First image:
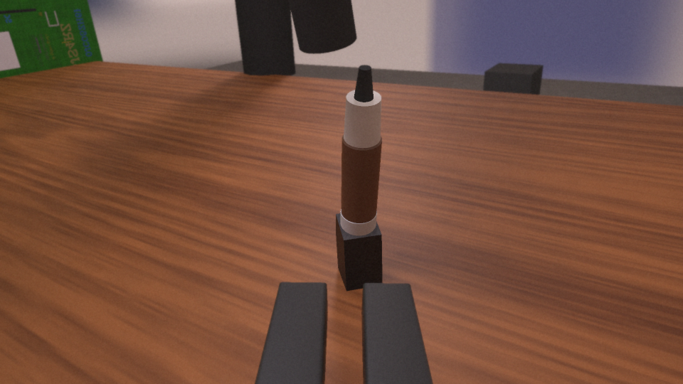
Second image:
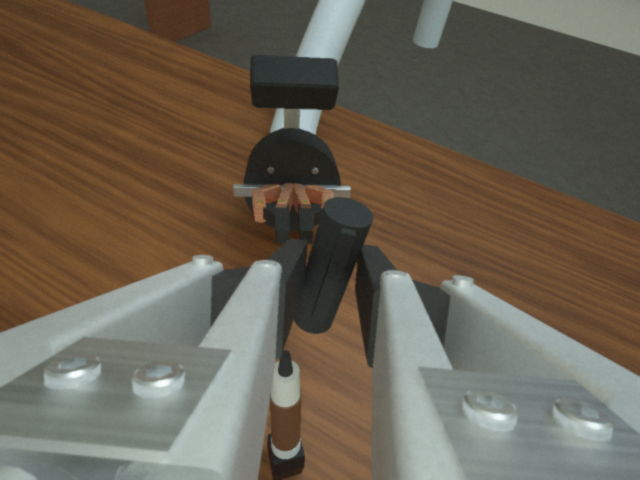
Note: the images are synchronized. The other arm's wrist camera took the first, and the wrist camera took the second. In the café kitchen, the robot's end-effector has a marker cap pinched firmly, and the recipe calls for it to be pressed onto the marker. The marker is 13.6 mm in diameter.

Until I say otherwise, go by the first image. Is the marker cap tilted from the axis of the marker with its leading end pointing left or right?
right

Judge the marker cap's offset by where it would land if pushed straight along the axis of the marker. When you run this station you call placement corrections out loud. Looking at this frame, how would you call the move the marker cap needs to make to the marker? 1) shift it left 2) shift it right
2

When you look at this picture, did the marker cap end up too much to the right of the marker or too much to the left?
left

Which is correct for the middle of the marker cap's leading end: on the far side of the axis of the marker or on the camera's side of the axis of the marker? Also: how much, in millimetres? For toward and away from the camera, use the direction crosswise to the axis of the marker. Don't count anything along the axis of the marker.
9.2 mm to the camera's side

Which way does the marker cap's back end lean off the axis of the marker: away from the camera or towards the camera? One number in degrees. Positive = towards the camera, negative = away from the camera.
-6

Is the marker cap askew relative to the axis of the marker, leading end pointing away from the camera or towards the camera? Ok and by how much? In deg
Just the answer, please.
6° towards
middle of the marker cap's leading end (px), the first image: (328, 43)
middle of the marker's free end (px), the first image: (365, 67)
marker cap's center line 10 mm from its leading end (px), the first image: (321, 9)
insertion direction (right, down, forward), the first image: [-0.01, 0.76, 0.65]
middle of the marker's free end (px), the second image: (285, 354)
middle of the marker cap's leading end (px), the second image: (312, 317)
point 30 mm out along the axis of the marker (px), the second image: (284, 301)
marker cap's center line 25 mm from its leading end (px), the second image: (326, 276)
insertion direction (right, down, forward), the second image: [-0.05, 0.84, 0.55]
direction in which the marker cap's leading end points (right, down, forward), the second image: [-0.23, 0.77, 0.60]
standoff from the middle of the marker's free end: 11.9 mm
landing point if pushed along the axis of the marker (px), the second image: (311, 336)
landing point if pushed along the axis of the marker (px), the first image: (328, 79)

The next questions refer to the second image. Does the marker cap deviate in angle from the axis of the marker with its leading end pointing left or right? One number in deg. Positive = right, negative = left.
-11
